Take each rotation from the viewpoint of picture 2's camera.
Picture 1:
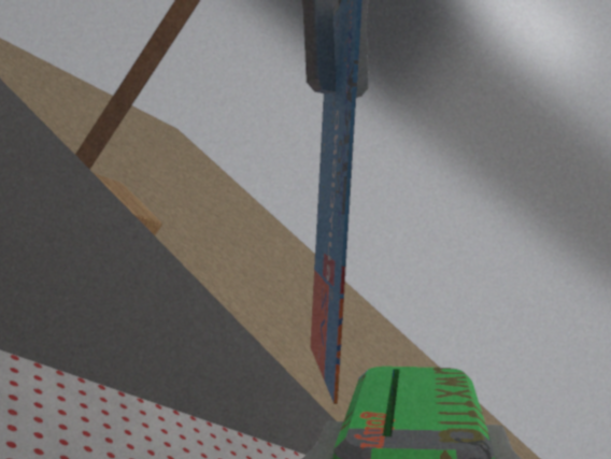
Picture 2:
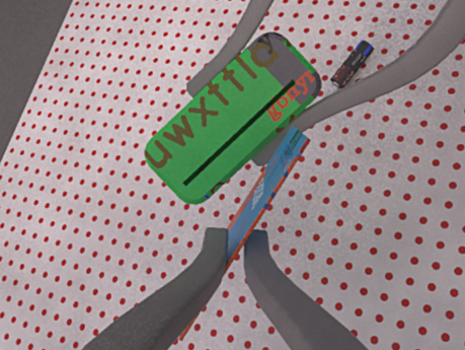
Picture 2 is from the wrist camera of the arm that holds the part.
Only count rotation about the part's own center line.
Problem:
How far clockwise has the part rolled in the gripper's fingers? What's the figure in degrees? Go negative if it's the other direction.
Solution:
30
